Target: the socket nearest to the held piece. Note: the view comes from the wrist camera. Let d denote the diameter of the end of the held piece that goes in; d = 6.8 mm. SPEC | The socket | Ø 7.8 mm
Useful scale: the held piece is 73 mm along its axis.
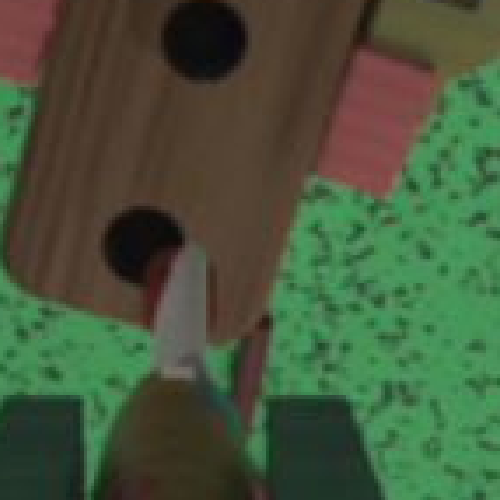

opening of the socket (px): (144, 246)
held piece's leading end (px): (180, 280)
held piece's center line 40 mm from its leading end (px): (174, 459)
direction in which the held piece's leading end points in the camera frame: [0.00, -0.32, 0.95]
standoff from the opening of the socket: 14 mm
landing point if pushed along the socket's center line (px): (182, 236)

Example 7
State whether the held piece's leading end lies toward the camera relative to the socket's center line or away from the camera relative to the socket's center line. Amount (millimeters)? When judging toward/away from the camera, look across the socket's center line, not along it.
toward, 1 mm

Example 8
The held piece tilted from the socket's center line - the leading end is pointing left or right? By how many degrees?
0 degrees

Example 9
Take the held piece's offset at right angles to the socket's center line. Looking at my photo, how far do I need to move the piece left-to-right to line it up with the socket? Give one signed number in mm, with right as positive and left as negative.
-4 mm

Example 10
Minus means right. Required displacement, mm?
4 mm

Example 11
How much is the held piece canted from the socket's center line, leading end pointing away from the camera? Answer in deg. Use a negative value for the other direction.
0

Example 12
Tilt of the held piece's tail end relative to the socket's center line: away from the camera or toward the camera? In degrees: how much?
0 degrees
